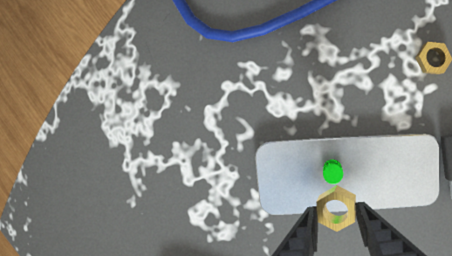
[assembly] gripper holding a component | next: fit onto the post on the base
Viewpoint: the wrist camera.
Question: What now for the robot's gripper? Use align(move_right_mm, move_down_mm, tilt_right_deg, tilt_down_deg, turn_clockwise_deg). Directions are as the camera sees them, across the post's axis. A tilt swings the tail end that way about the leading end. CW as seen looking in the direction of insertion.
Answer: align(-1.8, -10.8, 10, -6, 0)
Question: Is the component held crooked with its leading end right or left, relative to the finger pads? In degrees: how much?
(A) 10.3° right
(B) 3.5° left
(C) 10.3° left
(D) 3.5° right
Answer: A
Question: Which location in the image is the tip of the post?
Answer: [333, 174]
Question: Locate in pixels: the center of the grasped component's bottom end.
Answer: [338, 204]
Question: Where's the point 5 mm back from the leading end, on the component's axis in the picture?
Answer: [336, 208]
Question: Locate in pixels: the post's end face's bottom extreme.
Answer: [333, 184]
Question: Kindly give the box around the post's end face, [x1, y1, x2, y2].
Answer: [323, 164, 343, 184]
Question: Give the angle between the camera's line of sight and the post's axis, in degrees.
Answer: 11.2°
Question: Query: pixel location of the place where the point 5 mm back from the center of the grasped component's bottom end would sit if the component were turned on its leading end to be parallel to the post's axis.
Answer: [338, 207]
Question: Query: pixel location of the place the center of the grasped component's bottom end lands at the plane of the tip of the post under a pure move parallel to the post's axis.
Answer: [337, 196]
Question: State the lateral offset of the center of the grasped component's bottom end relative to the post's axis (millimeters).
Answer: 11 mm
